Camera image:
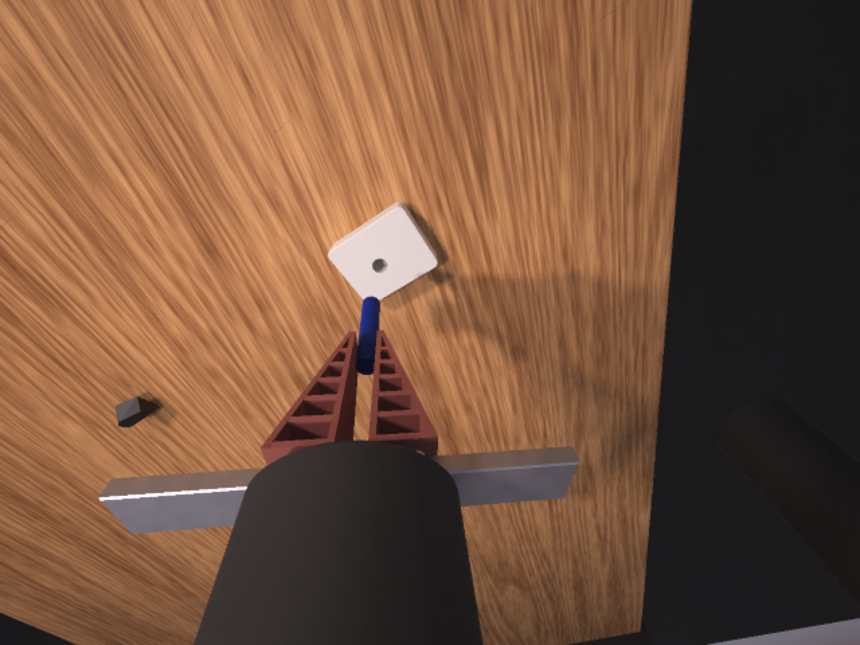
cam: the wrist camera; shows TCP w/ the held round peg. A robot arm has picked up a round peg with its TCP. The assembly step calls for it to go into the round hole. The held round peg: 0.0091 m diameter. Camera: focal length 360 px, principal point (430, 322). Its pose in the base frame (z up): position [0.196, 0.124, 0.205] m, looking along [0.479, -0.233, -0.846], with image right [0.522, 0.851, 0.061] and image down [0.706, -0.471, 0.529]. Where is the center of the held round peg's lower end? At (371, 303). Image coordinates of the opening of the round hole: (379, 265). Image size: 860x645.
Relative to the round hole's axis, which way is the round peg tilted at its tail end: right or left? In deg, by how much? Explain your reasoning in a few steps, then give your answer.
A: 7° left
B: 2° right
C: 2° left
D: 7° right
Tip at (371, 303)
30 mm back along its center line: (368, 339)
If it were straight, that would be at (366, 336)
The difference has a component of 2.9 px right
At about 2.24 px/mm, that's 2.9 / 2.24 = 1.3 mm
Its tail end leans asin(1.3 / 30) = 2° that way, so its tip points left
So: B

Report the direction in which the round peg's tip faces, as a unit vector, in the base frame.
[-0.07, 0.00, -1.00]

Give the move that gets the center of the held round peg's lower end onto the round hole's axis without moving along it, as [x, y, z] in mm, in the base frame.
[1.0, 1.3, 0.0]

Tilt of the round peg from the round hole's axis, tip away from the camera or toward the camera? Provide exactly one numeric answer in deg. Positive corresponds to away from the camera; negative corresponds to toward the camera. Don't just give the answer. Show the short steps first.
If it were straight, the round peg would be seen about 29° from end-on
It's seen about 32° from end-on
Its tail end leans 32 - 29 = 3° away from the camera, so its tip points toward the camera
So: -3

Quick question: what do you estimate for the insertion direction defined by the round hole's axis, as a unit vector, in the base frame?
[0.00, 0.00, -1.00]

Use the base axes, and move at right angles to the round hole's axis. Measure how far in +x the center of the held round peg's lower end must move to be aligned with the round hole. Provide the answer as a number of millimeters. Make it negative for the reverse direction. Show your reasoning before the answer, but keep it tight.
Move right ≈ 1.6 mm, along [0.69, 0.72, 0.00]
Move away from the camera ≈ -0.2 mm, along [0.72, -0.69, 0.00]
x: 1.6 × 0.69 + -0.2 × 0.72 = 1.0 mm
So: 1.0
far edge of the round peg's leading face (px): (370, 311)
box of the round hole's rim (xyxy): [372, 258, 387, 273]
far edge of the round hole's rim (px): (378, 272)
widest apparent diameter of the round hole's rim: 16 px
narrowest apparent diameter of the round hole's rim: 14 px
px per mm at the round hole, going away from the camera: 1.4
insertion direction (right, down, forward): [-0.06, -0.53, 0.85]
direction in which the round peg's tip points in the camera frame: [-0.09, -0.58, 0.81]
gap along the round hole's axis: 50.2 mm
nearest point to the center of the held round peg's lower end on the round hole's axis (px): (374, 304)
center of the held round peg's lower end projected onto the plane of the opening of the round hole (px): (377, 265)
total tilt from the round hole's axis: 4°
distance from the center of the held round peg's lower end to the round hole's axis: 1.6 mm
